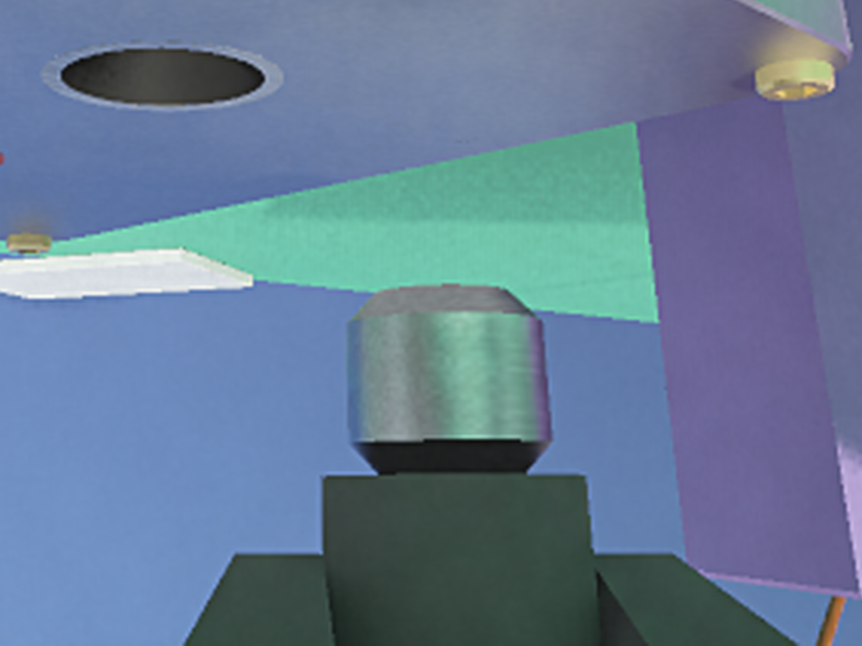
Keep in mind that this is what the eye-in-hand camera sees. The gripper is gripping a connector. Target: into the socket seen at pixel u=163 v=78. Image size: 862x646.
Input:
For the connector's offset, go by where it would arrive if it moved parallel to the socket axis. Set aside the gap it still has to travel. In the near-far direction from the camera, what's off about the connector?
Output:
It's too far from the camera.
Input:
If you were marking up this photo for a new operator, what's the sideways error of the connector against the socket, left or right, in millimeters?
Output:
Right, 23 mm
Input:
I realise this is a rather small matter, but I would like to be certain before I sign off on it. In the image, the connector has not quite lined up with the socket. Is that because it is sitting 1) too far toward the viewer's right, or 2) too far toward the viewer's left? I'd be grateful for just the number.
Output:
1
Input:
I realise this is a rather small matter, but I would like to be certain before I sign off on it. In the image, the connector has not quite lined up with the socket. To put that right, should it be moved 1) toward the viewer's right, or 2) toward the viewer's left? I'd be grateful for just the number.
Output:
2
